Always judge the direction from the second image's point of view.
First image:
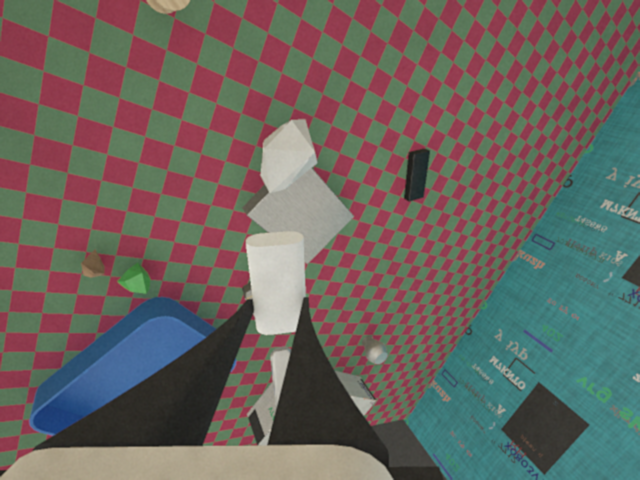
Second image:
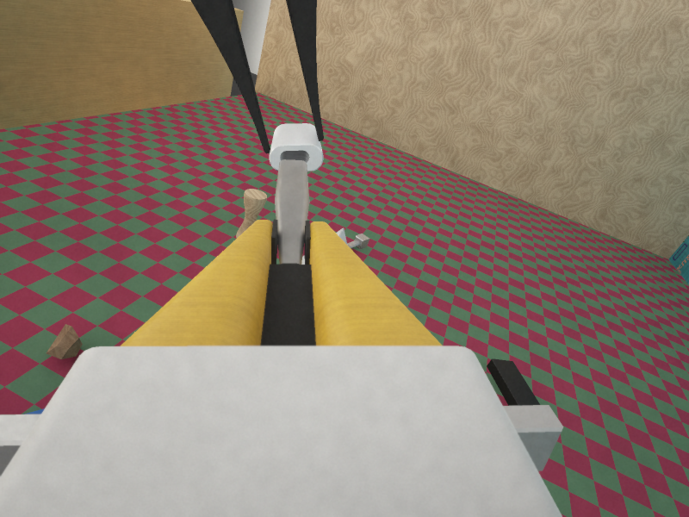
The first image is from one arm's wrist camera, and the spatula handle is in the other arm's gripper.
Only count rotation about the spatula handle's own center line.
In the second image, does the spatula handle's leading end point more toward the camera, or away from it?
away
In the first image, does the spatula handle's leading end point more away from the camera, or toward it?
toward
